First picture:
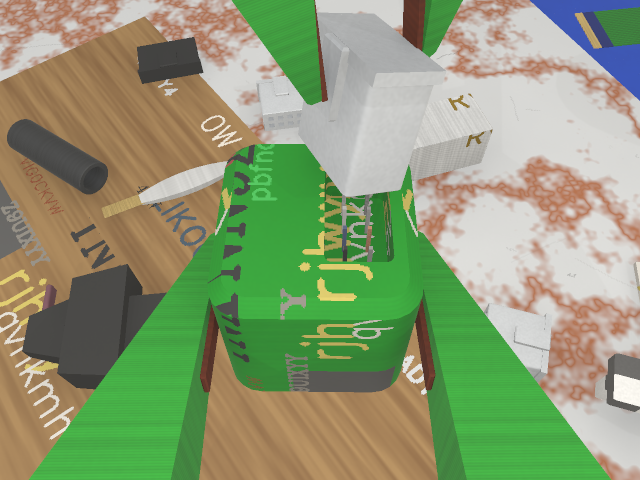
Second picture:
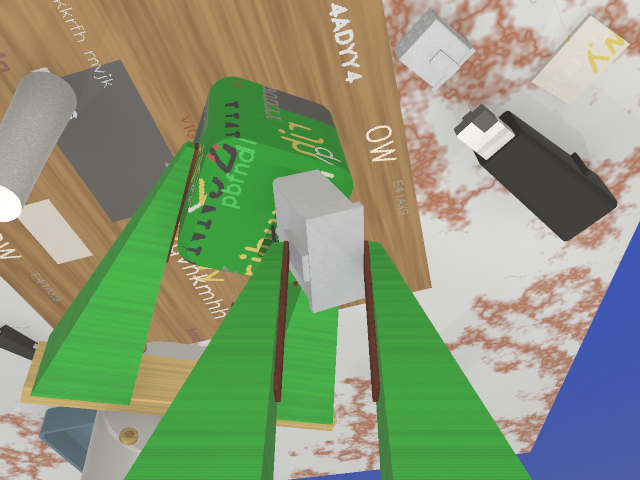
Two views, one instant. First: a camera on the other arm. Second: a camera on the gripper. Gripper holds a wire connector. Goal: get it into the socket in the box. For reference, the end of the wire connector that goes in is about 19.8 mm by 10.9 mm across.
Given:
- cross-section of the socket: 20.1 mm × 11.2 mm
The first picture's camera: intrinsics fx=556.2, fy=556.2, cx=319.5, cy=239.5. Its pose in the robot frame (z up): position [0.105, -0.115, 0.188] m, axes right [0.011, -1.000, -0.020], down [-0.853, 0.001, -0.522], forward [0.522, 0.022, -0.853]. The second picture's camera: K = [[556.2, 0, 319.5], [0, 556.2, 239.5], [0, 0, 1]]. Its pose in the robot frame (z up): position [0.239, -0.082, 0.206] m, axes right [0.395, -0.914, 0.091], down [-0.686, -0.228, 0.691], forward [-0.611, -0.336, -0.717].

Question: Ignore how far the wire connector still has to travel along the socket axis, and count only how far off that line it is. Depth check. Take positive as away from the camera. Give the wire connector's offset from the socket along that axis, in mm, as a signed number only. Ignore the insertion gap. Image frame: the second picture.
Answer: -7.7
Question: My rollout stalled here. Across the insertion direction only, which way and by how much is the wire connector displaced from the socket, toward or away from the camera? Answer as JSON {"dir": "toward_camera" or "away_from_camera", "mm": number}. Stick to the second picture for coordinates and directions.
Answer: {"dir": "toward_camera", "mm": 7.7}
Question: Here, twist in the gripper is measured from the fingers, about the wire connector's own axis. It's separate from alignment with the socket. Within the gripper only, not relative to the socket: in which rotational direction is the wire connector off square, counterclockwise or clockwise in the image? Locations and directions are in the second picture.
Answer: Counterclockwise
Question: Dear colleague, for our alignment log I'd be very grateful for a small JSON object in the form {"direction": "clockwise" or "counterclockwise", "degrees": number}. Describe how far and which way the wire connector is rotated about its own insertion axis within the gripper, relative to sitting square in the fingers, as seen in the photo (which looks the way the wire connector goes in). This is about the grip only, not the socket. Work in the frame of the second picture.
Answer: {"direction": "counterclockwise", "degrees": 3}
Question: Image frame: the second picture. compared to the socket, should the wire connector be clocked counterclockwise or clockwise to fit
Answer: clockwise
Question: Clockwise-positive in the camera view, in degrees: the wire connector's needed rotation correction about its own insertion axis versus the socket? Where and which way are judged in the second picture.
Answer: 24°
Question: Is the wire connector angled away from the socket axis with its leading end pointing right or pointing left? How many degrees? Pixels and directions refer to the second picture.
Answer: Left, 15°
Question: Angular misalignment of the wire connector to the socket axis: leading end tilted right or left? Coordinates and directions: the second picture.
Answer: Left
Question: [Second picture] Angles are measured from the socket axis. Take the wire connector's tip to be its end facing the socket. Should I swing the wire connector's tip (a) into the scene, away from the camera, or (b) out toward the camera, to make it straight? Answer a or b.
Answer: b
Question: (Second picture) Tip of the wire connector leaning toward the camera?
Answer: No
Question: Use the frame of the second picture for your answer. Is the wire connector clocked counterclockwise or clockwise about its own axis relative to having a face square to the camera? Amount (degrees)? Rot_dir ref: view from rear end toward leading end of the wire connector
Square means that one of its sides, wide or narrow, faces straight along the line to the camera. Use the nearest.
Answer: Clockwise, 29°
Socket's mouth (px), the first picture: (357, 211)
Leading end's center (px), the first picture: (347, 160)
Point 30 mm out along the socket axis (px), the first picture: (370, 61)
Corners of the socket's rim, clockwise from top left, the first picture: (324, 167), (387, 168), (394, 262), (323, 261)
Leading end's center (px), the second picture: (299, 214)
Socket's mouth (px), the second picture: (292, 230)
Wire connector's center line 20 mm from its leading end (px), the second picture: (335, 259)
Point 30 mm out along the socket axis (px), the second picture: (307, 327)
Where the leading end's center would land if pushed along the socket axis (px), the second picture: (297, 203)
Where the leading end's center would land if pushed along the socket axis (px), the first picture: (346, 177)
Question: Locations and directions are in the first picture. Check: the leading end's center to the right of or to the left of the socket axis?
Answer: Left
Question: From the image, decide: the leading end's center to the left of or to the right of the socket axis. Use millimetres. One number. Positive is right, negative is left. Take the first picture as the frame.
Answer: -2.4
